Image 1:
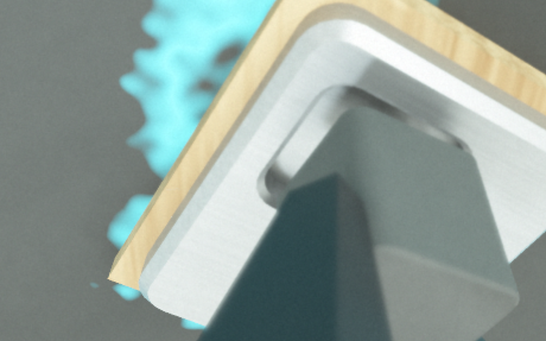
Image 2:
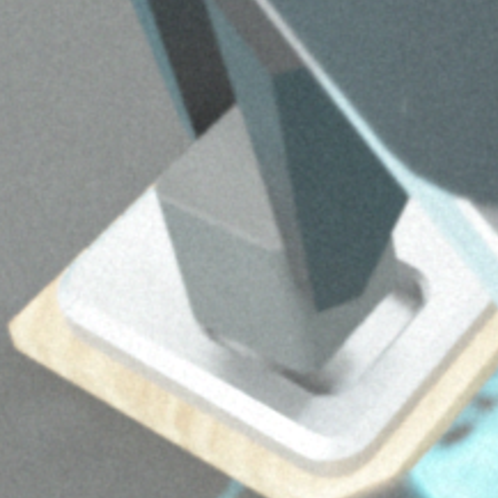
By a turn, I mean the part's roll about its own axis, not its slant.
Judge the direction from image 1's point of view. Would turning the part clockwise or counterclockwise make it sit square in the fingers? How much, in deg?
25° clockwise

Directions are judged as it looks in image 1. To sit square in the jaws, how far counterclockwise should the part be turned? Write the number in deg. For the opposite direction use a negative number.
-25

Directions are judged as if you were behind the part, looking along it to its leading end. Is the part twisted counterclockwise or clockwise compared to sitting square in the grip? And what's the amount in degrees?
25° counterclockwise

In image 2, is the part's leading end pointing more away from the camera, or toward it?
away

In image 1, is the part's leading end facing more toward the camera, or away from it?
away
